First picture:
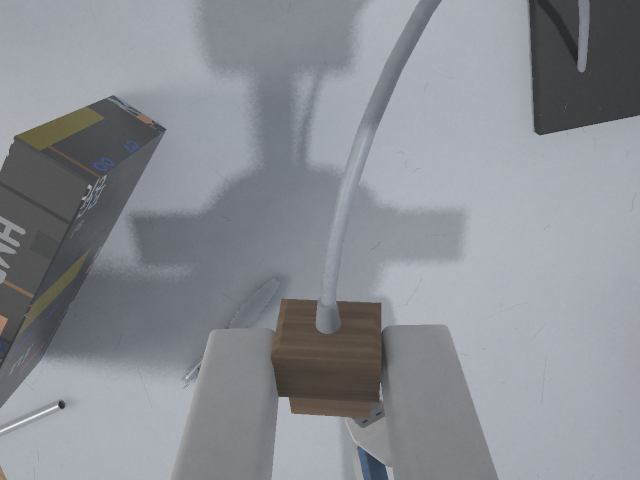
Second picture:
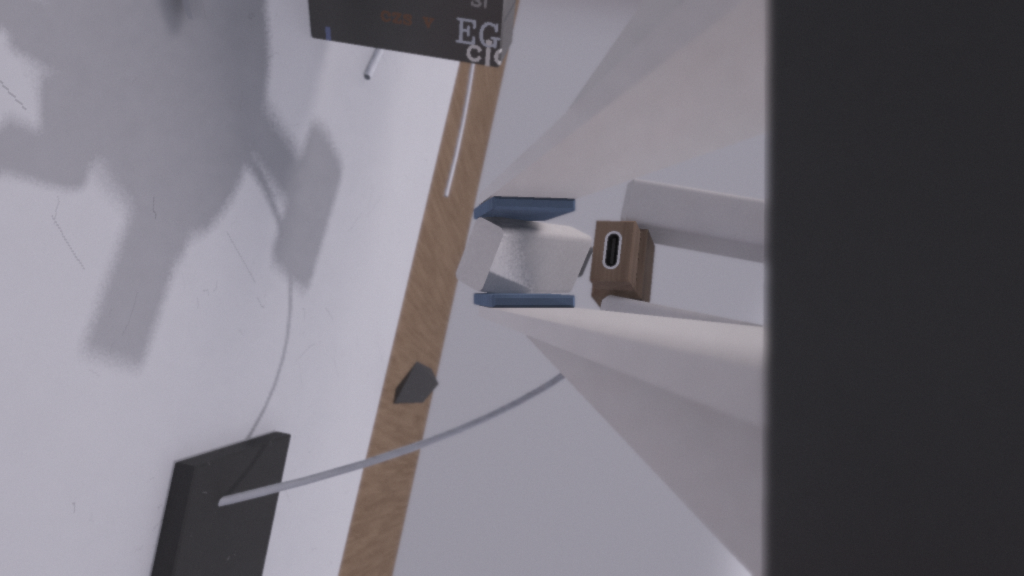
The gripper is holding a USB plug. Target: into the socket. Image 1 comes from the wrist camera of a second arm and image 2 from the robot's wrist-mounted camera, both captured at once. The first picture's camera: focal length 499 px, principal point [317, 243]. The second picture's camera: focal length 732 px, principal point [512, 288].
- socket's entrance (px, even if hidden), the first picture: [332, 394]
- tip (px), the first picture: [365, 408]
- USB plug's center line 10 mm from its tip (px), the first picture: [377, 420]
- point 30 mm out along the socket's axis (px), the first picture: [335, 457]
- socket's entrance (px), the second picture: [612, 250]
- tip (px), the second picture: [584, 260]
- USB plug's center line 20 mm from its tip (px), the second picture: [539, 258]
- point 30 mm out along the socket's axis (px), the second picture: [584, 201]
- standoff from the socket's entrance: 11.7 mm
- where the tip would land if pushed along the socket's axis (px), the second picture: [594, 276]
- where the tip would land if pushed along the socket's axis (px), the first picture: [366, 381]
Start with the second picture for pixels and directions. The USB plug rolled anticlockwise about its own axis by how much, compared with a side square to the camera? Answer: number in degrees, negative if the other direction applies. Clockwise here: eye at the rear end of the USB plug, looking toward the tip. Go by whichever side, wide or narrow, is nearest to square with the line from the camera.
-21
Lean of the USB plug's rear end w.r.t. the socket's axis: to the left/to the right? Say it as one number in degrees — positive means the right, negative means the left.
-15
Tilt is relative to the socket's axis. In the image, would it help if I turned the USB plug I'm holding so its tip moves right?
No
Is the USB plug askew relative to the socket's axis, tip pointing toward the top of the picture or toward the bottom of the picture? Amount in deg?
15° up
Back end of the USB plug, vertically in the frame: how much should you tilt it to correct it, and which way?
15°, up
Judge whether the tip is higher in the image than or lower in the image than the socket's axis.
lower
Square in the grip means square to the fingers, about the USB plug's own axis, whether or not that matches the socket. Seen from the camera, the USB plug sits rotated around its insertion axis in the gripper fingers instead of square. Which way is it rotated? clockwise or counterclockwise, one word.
clockwise
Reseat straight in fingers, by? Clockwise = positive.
-25°
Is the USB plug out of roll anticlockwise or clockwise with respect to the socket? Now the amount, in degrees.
25° clockwise
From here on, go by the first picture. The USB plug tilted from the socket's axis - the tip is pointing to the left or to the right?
left
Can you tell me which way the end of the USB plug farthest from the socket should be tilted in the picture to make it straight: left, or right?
Left
